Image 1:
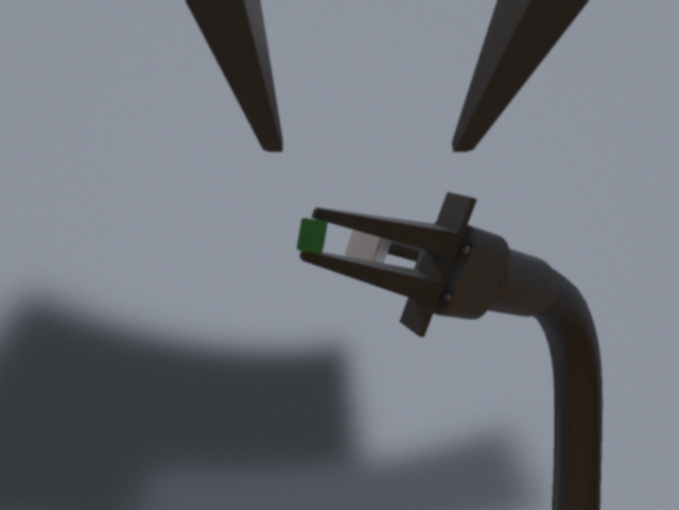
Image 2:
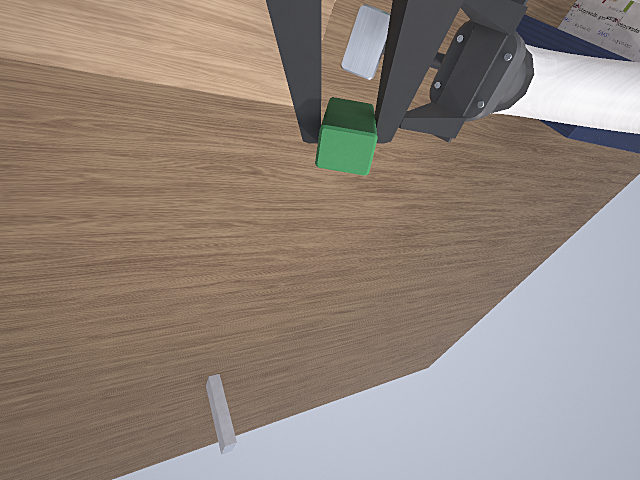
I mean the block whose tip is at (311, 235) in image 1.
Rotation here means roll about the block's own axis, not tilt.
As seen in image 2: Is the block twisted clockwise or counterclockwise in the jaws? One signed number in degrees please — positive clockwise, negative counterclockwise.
8

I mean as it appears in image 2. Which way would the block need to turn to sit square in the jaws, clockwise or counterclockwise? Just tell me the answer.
counterclockwise

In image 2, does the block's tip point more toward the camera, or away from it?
away

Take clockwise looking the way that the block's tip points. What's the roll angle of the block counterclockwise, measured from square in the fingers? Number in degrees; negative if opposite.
-8

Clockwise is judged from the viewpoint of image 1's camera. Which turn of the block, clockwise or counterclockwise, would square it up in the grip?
clockwise
